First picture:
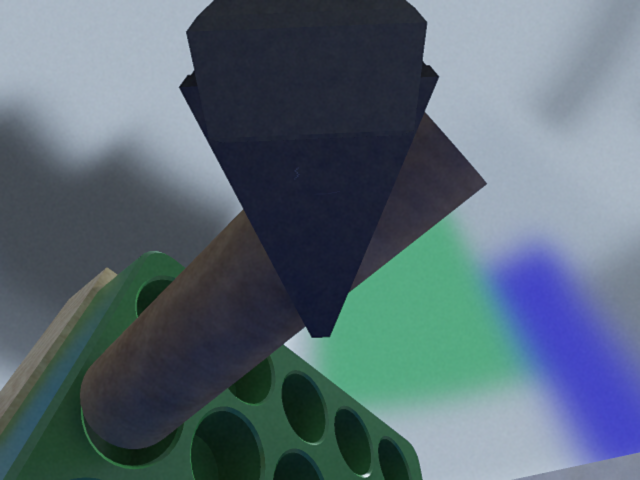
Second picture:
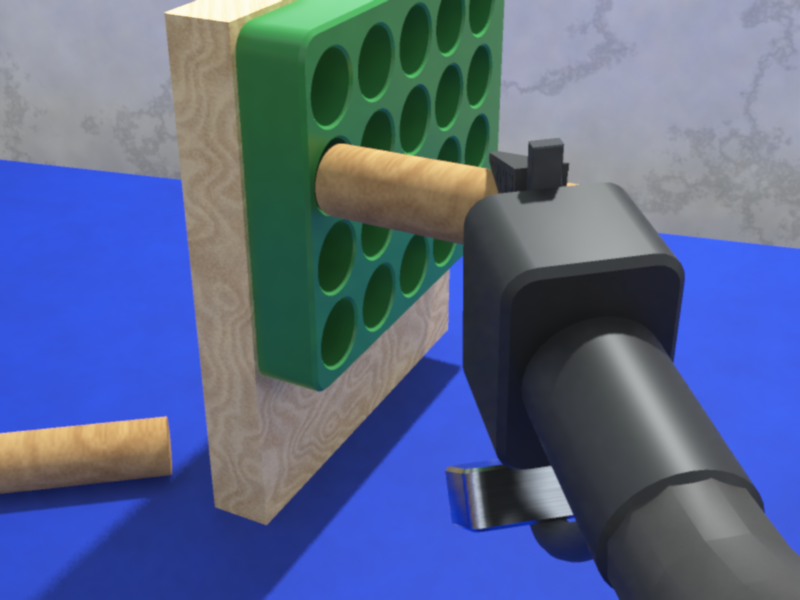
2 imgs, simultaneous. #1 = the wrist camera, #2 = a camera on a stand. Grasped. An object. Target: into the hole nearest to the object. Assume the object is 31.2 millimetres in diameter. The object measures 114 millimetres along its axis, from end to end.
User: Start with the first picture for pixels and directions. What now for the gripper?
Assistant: Tilt the object's rear end 7 degrees toward the bottom of the picture, pivoting on its tip. Move the object 3.5 mm toward the bottom of the picture and 2.2 mm away from the viewer. Then guide it straight in.
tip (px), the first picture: [134, 395]
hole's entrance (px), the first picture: [138, 406]
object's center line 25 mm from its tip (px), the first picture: [181, 353]
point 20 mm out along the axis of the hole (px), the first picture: [180, 381]
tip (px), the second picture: [337, 180]
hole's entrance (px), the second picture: [335, 175]
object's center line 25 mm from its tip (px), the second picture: [386, 189]
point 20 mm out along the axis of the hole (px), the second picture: [376, 184]
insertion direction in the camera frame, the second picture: [-0.89, -0.22, 0.40]
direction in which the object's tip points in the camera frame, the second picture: [-0.83, -0.21, 0.51]
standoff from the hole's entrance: 3.6 mm
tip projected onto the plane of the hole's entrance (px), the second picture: [330, 178]
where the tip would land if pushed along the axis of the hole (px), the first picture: [127, 399]
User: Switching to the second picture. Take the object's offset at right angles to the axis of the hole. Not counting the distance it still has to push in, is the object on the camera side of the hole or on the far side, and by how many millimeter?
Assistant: On the camera side, 3.9 mm.
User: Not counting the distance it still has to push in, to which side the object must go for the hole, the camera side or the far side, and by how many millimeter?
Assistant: To the far side, 3.9 mm.
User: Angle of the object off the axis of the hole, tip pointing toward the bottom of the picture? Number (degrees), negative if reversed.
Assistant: 0
